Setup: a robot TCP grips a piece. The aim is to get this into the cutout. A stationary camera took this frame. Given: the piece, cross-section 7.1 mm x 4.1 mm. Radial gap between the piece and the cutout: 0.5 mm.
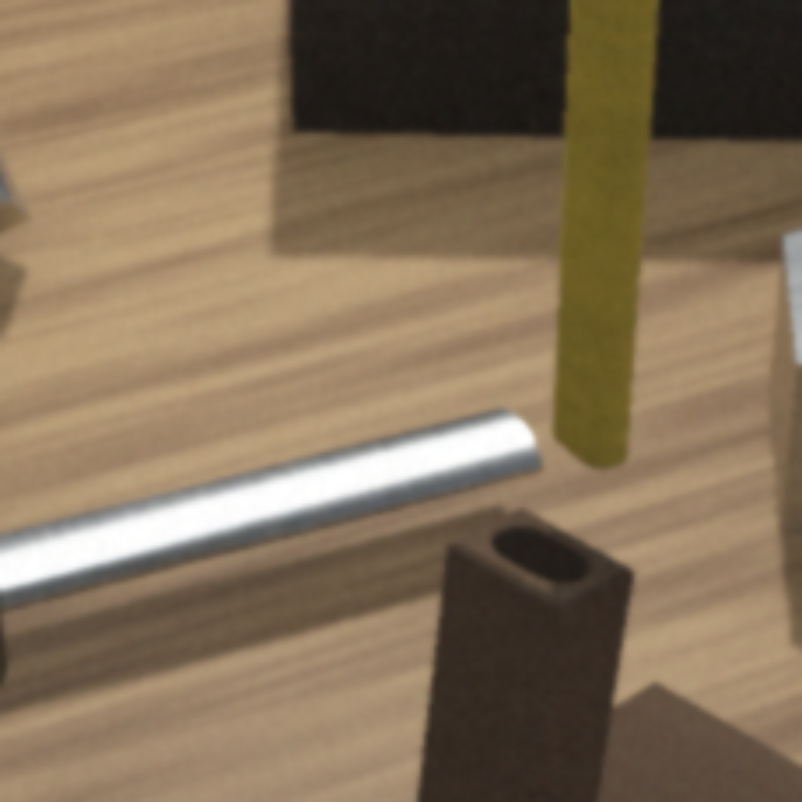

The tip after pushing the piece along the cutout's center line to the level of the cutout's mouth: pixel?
(585, 476)
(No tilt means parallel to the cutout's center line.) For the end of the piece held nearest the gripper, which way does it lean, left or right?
left
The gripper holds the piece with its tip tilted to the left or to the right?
The tip is tilted to the right.
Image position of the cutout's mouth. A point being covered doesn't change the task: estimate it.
(542, 553)
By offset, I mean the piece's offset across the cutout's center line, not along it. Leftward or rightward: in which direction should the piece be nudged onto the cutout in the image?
Leftward
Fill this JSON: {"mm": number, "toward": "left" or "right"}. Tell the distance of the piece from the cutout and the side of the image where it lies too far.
{"mm": 2.4, "toward": "right"}
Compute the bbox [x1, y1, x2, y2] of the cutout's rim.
[493, 527, 591, 581]
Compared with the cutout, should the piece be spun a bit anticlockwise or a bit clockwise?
anticlockwise
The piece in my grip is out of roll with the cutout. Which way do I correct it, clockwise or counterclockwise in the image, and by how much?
Counterclockwise, by 13.1°.
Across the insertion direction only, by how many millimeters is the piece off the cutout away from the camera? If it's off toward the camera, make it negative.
+12.1 mm
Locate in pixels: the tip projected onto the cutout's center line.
(546, 523)
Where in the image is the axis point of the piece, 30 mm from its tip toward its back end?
(608, 108)
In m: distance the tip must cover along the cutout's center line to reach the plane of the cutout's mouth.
0.0027 m
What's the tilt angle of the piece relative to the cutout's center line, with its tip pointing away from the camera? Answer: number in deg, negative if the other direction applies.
6.1
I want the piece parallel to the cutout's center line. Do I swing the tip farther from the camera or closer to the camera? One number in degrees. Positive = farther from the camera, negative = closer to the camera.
-6.1
